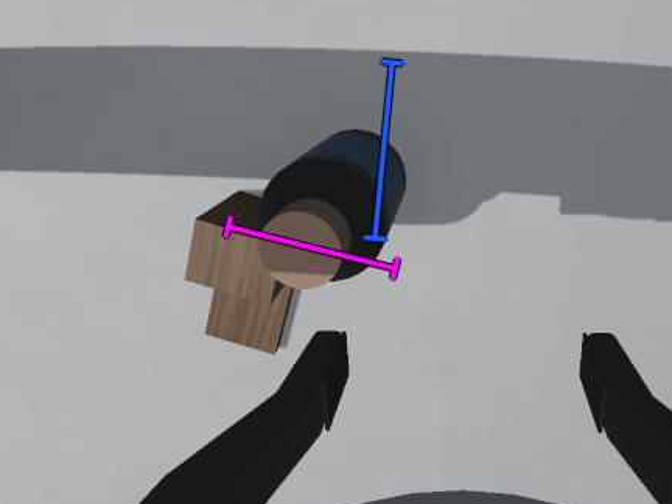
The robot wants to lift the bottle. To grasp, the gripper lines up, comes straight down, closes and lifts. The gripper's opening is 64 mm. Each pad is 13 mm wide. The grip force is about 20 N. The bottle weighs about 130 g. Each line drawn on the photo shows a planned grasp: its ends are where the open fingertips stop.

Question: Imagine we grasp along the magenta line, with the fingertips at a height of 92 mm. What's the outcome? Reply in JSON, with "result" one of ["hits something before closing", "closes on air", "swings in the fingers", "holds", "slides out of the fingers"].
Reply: {"result": "holds"}
